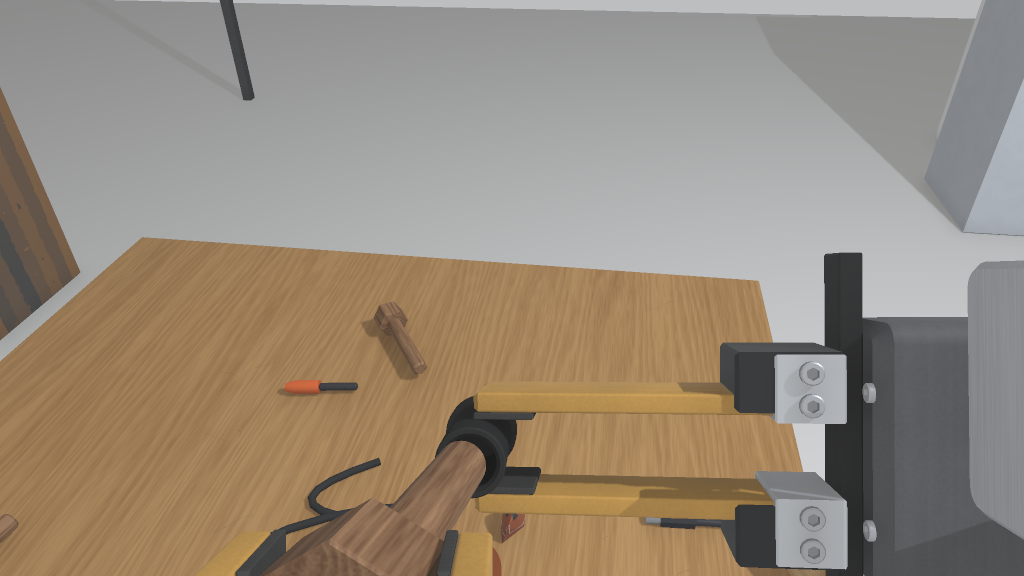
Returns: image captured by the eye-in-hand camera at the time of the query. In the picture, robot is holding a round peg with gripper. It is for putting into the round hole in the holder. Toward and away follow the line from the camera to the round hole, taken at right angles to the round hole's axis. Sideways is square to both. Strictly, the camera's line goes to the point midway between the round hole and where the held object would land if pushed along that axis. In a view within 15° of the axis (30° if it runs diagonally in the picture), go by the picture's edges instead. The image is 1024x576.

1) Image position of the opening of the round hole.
(470, 463)
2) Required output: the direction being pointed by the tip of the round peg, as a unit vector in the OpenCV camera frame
[0.13, -0.03, 0.99]
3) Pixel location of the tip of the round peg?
(463, 463)
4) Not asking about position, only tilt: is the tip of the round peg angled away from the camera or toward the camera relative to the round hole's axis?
Toward
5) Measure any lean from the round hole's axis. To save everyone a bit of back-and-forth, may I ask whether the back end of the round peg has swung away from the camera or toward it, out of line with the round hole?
Away
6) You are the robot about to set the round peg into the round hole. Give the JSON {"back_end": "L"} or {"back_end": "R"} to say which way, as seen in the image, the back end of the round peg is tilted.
{"back_end": "L"}
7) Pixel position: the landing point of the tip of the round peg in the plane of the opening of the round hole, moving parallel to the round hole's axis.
(463, 462)
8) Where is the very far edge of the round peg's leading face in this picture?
(456, 480)
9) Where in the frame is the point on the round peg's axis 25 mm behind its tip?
(439, 494)
